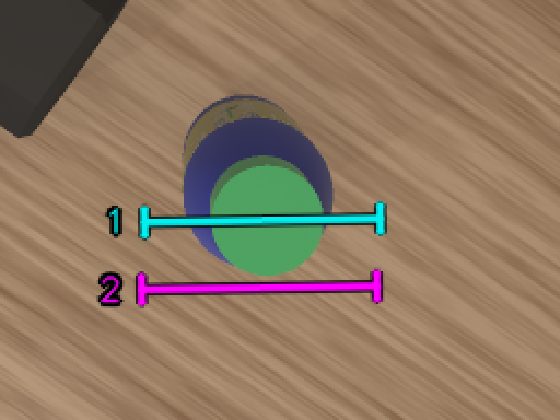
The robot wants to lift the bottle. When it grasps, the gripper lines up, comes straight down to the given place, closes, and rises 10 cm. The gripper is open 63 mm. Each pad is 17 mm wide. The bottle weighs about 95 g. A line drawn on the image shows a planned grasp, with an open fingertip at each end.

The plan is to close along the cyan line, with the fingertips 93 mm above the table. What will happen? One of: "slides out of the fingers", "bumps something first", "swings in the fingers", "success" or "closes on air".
success
